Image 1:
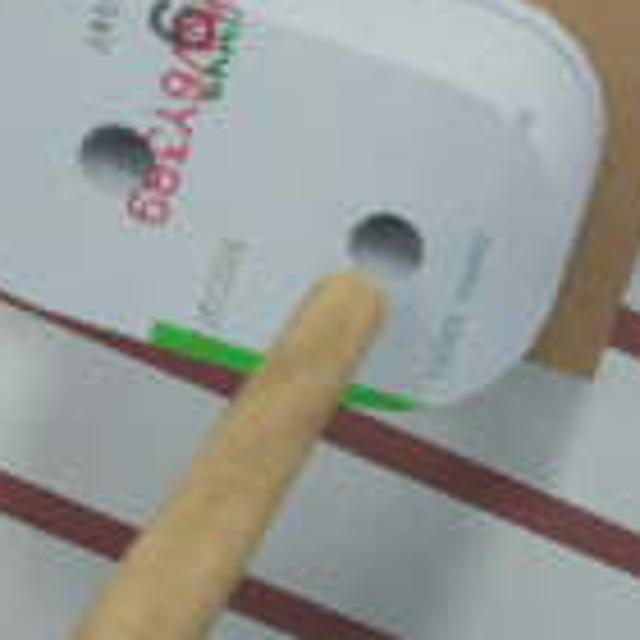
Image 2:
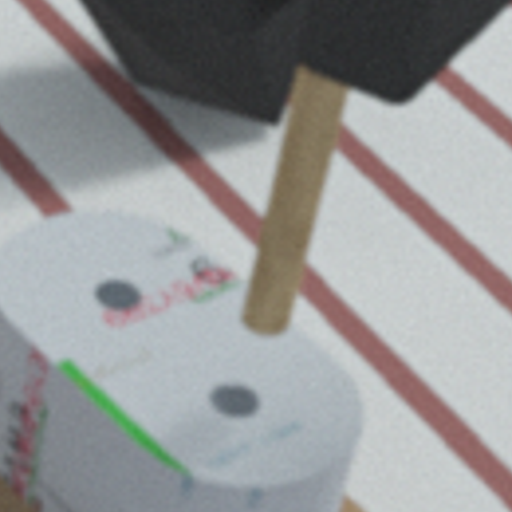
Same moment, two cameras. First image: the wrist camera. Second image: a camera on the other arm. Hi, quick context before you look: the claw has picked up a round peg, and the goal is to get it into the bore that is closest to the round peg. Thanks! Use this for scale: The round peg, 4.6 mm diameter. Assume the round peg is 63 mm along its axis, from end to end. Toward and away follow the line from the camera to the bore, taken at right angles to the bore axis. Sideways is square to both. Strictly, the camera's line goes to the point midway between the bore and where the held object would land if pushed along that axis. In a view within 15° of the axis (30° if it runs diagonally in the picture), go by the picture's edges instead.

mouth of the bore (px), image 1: x=385, y=248
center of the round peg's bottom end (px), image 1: x=348, y=304
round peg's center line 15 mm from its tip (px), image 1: x=250, y=460
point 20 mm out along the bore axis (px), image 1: x=274, y=426
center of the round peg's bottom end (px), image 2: x=264, y=322
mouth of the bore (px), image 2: x=234, y=400
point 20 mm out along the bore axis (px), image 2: x=273, y=240
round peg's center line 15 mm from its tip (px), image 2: x=295, y=197
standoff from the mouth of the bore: 9.6 mm
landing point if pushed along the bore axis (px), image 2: x=246, y=396
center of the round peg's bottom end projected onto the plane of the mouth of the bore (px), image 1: x=394, y=231
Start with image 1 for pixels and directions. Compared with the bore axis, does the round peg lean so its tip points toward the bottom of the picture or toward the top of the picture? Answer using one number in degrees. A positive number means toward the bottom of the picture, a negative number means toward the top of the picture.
0.0
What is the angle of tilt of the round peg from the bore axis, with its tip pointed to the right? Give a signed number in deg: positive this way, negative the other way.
0.0
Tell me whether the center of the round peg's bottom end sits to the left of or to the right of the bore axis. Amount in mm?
right, 0.6 mm
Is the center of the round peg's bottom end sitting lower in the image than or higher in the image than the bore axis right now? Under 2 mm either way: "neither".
neither
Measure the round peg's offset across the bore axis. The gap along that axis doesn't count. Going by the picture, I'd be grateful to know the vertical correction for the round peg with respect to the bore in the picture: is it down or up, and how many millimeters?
Down, 1.2 mm
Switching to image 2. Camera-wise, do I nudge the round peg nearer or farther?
nearer
